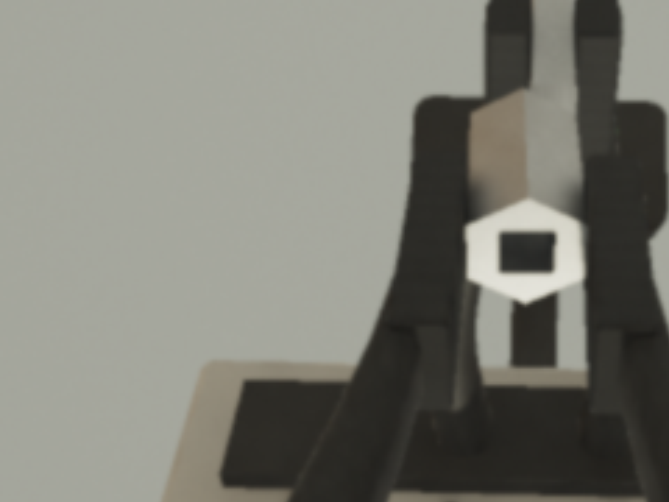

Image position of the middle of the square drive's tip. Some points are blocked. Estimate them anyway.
(552, 104)

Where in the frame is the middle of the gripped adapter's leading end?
(522, 137)

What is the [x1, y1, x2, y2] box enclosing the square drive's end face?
[529, 84, 577, 124]

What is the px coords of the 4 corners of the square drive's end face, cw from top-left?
(530, 84), (577, 85), (575, 124), (529, 123)

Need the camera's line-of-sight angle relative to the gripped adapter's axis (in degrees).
35.1 degrees

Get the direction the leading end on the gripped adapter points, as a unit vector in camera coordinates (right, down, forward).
[-0.03, -0.59, 0.81]

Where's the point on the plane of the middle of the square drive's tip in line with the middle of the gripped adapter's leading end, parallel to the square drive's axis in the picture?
(523, 104)

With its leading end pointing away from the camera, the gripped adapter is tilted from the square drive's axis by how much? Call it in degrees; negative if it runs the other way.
-0.1

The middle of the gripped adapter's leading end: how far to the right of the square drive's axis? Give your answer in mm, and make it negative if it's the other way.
-4.0

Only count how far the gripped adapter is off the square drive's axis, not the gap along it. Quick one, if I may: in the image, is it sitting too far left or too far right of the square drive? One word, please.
left

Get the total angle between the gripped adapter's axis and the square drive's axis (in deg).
2.3 degrees
